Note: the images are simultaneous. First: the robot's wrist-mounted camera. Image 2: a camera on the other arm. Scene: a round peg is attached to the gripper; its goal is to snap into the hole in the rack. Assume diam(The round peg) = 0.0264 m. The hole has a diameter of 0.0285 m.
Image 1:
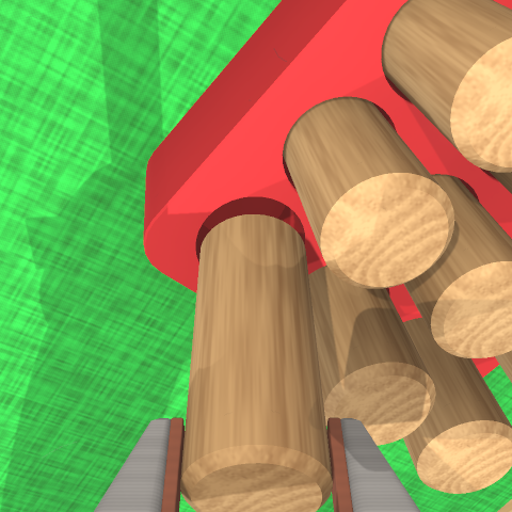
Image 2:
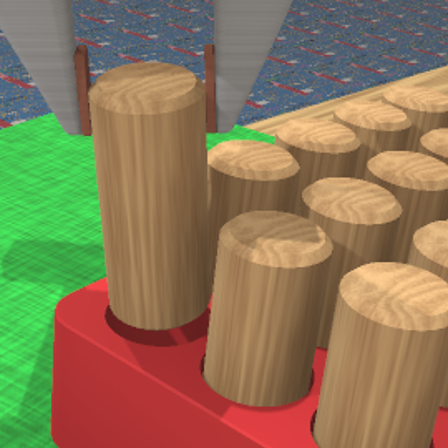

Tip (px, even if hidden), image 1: [252, 250]
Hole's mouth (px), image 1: [250, 244]
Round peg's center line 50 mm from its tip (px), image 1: [255, 426]
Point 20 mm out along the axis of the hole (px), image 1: [261, 292]
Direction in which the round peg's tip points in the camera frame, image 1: [0.00, -0.59, 0.81]
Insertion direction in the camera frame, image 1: [-0.12, -0.48, 0.87]
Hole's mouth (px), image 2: [159, 315]
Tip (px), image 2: [160, 302]
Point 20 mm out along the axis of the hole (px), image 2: [165, 249]
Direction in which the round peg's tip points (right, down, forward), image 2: [-0.03, 0.86, 0.51]
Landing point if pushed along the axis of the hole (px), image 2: [159, 314]
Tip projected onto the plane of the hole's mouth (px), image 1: [251, 242]
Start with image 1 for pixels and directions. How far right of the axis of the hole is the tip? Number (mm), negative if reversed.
0.2
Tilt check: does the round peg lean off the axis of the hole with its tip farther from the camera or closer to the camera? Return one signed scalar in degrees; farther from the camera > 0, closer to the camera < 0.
-6
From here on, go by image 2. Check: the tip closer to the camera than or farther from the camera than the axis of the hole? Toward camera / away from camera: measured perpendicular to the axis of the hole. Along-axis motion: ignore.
Farther
